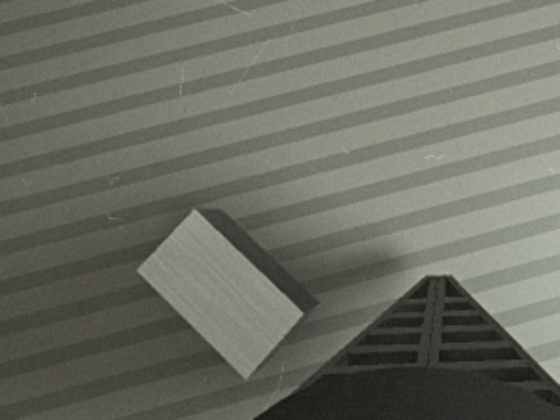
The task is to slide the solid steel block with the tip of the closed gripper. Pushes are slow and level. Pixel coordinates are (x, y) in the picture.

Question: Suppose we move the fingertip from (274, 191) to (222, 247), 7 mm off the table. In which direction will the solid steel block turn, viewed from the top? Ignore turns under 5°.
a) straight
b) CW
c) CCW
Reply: c
